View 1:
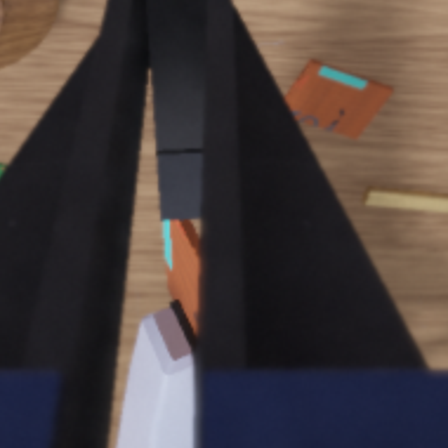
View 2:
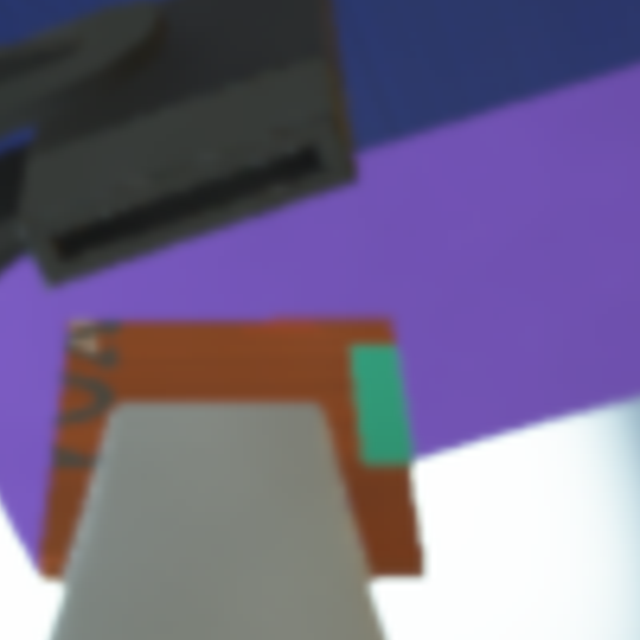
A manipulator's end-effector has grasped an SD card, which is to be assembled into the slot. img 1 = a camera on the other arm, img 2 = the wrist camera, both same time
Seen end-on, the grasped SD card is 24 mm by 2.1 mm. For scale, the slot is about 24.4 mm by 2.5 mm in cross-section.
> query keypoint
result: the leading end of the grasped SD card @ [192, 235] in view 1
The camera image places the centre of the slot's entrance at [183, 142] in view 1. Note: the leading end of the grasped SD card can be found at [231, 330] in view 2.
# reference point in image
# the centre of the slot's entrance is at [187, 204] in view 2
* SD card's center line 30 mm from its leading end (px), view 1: [195, 330]
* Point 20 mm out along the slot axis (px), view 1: [186, 225]
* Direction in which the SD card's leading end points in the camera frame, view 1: [0.01, -0.78, -0.62]
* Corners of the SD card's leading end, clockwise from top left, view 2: [68, 318], [392, 316], [391, 341], [69, 343]
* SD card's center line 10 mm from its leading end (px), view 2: [231, 395]
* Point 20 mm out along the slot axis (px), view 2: [184, 309]
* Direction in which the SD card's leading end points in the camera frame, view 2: [-0.04, -0.30, 0.95]
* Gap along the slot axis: 28.2 mm
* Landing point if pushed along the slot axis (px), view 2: [229, 177]
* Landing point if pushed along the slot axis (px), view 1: [188, 122]
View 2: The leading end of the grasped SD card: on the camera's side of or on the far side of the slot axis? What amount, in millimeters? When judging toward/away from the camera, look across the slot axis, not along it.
Camera's side, 2.4 mm
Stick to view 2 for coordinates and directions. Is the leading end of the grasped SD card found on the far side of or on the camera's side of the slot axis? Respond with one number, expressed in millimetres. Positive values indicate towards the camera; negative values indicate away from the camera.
2.4
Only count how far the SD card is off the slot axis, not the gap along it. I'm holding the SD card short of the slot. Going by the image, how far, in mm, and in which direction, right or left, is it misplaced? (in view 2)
3.5 mm, right
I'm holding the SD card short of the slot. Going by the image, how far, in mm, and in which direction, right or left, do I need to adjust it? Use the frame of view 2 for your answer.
3.5 mm, left
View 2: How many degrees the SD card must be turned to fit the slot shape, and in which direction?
21° counterclockwise
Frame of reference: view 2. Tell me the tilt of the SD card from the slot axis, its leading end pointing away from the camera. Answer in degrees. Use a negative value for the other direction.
0
